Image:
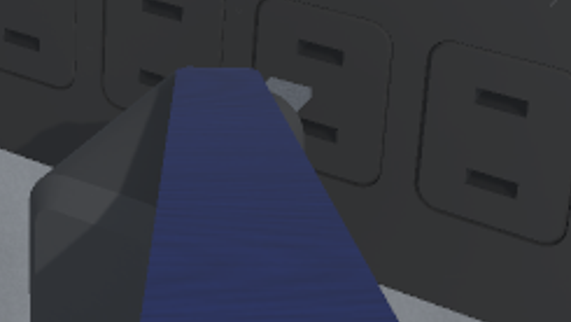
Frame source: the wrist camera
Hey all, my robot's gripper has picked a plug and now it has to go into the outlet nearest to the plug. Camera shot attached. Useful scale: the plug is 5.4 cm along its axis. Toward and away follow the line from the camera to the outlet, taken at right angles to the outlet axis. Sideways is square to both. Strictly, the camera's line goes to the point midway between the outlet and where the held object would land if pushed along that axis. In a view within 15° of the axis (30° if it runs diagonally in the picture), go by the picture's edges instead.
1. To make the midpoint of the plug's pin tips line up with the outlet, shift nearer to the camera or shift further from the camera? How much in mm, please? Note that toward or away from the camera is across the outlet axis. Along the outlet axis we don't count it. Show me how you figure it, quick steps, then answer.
Tip at (289, 126), outlet at (317, 91)
Gap along the axis ≈ 8.1 mm
Pushed straight in, it lands at (311, 103)
Its miss has a component of 12.3 px further from the camera
Scale that way ≈ 5.53 px/mm
Offset = 12.3 / 5.53 = 2.2 mm
Answer: Nearer, 2.2 mm
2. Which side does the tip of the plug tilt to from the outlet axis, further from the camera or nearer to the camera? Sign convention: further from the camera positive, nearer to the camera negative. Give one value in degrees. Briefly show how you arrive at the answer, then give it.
If it were straight, the plug would be seen about 36° from end-on
It's seen about 36° from end-on
Its back end leans 36 - 36 = 0°
Answer: 0
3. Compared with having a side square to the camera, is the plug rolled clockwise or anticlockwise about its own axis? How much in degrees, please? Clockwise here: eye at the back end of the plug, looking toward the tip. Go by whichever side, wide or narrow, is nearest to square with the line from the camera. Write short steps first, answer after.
Across its tip, its midline runs from (270, 120) to (310, 131)
Square to the camera, that would run from (274, 110) to (305, 142)
So it's rolled about 35° anticlockwise
Answer: Anticlockwise, 35°
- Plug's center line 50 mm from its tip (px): (109, 313)
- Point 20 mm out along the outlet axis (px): (261, 150)
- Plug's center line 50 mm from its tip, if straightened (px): (112, 314)
